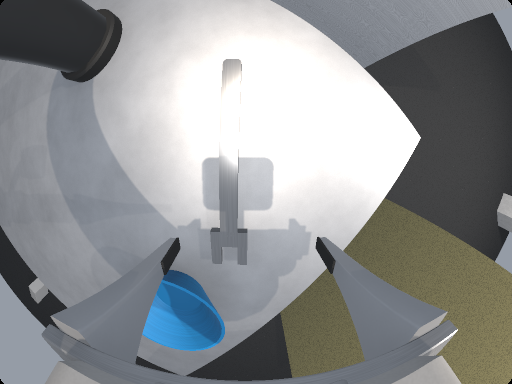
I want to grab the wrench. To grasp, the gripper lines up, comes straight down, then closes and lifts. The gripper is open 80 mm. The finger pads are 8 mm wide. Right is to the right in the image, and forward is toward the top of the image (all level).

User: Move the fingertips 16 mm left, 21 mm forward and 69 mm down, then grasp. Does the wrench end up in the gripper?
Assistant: Yes.
